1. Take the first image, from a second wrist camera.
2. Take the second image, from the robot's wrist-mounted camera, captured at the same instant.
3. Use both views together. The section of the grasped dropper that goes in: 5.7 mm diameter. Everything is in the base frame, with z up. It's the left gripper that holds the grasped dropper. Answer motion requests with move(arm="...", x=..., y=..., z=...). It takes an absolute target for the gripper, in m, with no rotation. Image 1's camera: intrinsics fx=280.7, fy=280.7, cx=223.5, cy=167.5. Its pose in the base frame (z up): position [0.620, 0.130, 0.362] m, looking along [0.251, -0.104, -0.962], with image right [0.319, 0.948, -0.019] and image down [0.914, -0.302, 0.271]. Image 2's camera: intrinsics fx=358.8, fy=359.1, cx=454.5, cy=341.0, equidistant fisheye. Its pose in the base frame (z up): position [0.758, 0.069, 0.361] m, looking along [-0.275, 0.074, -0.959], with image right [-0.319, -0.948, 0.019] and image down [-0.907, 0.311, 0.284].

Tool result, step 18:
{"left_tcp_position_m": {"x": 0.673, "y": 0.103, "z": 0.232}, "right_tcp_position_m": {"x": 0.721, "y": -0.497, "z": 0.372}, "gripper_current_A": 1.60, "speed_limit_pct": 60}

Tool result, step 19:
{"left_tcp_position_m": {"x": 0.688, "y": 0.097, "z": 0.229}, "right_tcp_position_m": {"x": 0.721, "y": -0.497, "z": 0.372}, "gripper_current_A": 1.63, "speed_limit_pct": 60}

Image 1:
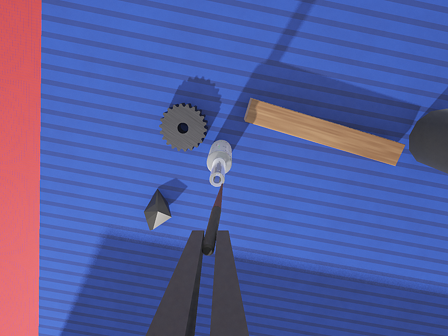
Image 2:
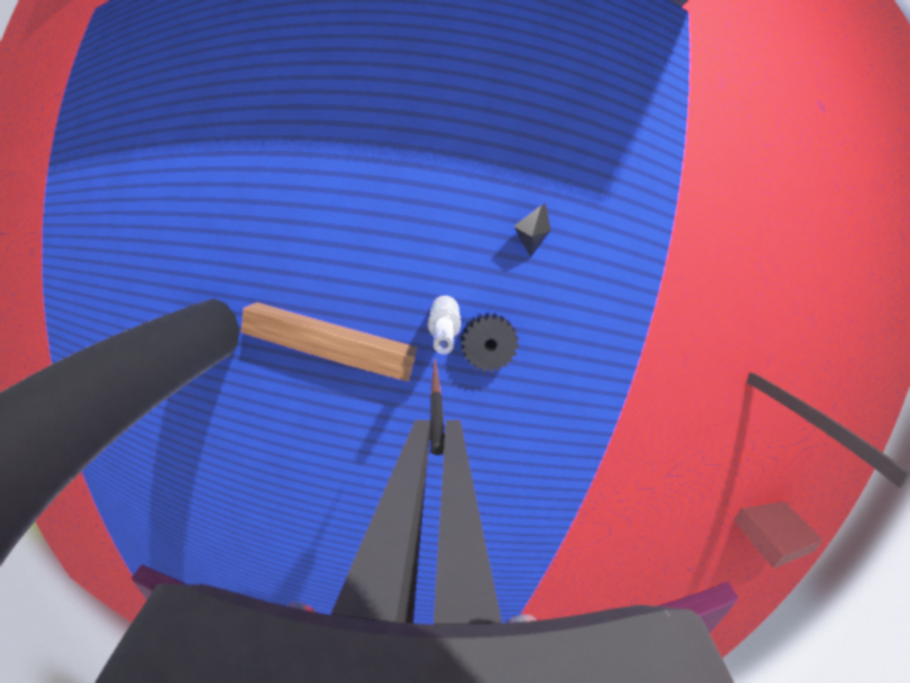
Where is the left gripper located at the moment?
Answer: {"x": 0.688, "y": 0.097, "z": 0.229}
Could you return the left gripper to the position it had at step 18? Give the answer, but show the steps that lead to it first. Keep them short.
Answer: Now at {"x": 0.688, "y": 0.097, "z": 0.229}
Move by {"x": -0.015, "y": 0.006, "z": 0.003}
x: 0.688 - 0.015 = 0.673
y: 0.097 + 0.006 = 0.103
z: 0.229 + 0.003 = 0.232
=> move(arm="left", x=0.673, y=0.103, z=0.232)
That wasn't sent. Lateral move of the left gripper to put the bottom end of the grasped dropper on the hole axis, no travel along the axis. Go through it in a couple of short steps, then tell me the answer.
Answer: Now at {"x": 0.688, "y": 0.097, "z": 0.229}
Move by {"x": 0.001, "y": -0.006, "z": 0.000}
x: 0.688 + 0.001 = 0.689
y: 0.097 - 0.006 = 0.091
z: 0.229 + 0.000 = 0.229
=> move(arm="left", x=0.689, y=0.091, z=0.229)
